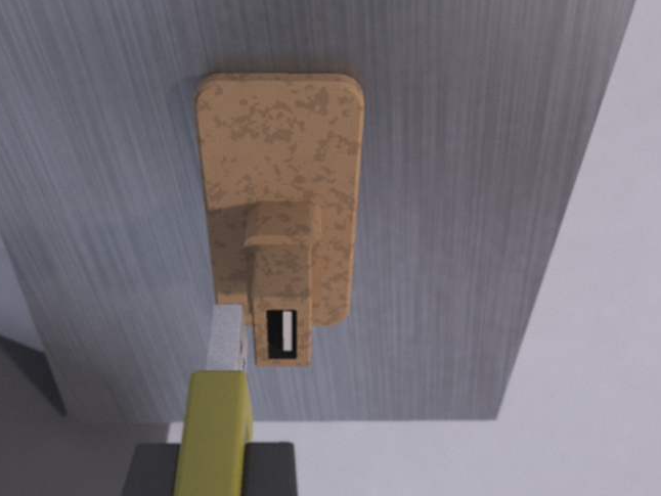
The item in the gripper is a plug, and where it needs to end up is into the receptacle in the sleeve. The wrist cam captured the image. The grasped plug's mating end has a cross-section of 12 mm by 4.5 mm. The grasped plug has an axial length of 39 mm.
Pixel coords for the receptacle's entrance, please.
(282, 335)
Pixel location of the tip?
(231, 323)
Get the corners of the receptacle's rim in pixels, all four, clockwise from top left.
(265, 309), (297, 309), (297, 359), (268, 359)
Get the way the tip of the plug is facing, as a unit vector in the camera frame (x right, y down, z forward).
[-0.01, -0.73, 0.69]
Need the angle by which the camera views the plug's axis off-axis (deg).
59°
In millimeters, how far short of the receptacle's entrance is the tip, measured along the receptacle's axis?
1.2 mm
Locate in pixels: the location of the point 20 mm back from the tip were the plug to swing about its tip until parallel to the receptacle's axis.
(217, 439)
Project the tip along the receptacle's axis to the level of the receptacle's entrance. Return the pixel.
(231, 318)
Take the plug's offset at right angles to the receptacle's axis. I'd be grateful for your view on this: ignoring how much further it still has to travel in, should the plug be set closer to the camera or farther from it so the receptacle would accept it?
farther
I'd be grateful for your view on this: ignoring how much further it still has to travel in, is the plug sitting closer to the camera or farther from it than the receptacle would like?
closer
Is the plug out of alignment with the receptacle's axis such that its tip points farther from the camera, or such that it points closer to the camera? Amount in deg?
Closer, 10°
